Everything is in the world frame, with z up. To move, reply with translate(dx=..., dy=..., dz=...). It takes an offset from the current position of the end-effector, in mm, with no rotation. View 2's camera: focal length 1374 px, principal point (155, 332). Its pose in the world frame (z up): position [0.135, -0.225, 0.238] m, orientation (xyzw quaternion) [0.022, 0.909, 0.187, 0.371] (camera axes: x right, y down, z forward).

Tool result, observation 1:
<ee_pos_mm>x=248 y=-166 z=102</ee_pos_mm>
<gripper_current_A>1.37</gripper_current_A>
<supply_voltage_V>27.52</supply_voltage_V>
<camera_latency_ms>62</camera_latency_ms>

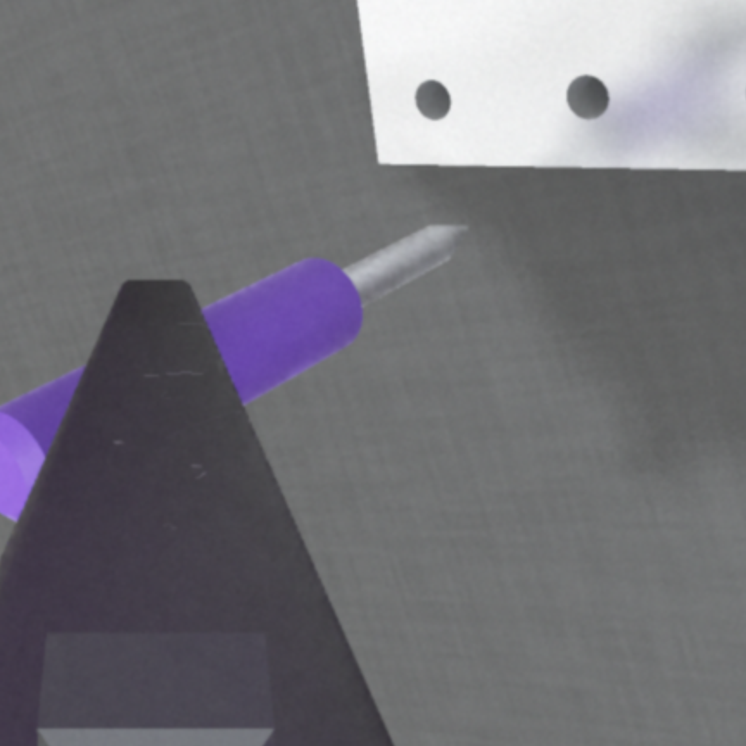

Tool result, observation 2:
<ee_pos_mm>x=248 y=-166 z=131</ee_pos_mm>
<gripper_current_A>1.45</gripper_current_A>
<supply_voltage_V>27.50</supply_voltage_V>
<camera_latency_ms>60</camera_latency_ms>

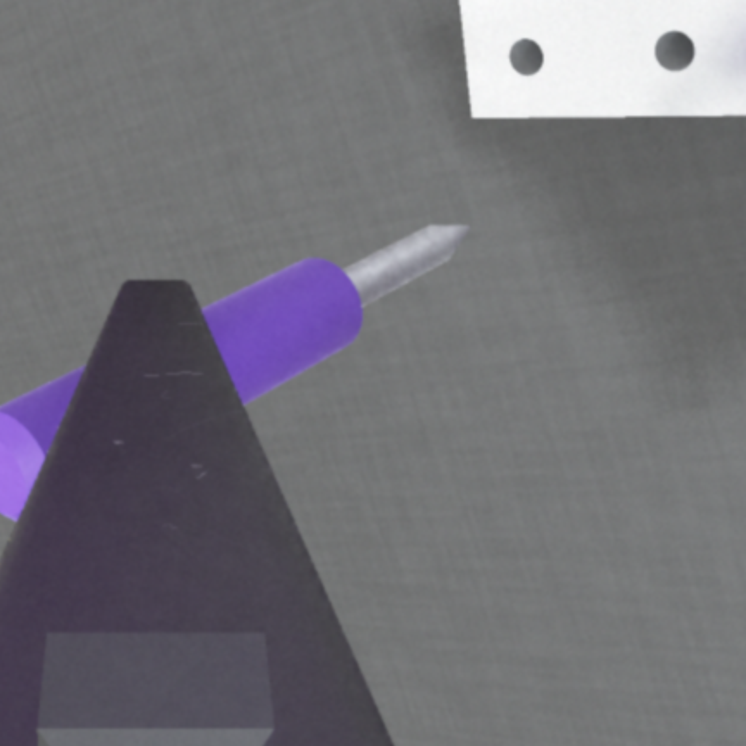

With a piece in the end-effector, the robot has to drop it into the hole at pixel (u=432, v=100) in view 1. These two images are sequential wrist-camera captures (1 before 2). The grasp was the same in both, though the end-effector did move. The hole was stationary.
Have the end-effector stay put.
translate(dx=0, dy=0, dz=0)
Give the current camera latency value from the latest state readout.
60 ms
